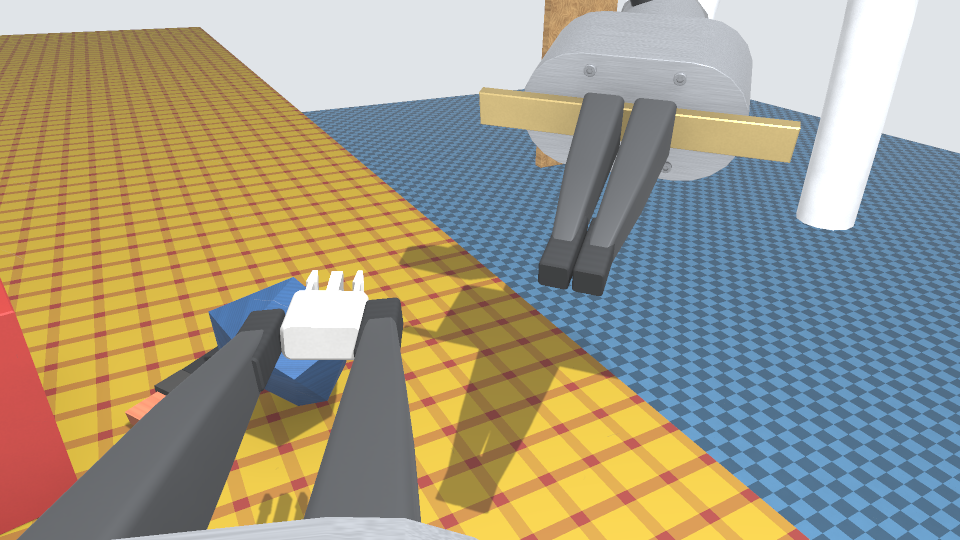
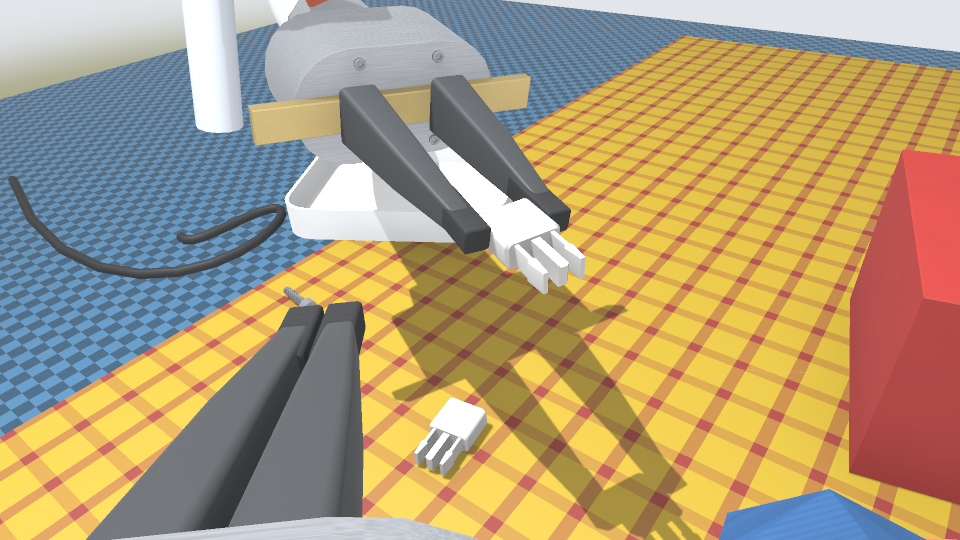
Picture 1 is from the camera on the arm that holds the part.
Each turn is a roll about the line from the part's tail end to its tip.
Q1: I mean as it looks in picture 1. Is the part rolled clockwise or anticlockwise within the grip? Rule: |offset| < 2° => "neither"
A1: Clockwise
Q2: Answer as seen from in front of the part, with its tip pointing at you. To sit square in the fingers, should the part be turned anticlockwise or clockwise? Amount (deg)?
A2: Clockwise, 7.5°
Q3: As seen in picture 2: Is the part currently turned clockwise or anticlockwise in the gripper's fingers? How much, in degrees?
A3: Anticlockwise, 7.5°
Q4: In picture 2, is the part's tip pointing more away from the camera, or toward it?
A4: Toward
